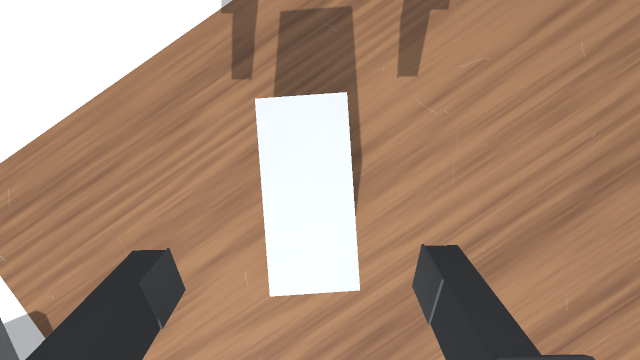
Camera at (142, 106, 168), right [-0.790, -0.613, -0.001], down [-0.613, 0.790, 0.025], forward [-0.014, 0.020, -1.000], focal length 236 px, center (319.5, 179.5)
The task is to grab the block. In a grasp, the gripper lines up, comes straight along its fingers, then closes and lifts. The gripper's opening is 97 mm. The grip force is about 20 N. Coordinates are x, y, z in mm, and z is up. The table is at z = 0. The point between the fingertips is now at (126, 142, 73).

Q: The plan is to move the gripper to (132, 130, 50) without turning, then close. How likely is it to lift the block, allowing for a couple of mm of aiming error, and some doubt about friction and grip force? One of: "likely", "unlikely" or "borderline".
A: borderline

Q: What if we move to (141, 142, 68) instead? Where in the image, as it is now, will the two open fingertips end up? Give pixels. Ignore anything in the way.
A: (157, 244) and (384, 240)

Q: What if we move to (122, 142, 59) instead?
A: (203, 262) and (410, 259)

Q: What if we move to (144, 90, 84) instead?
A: (206, 139) and (480, 134)

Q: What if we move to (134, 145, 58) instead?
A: (179, 252) and (385, 248)

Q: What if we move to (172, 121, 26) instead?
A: (185, 165) and (345, 162)
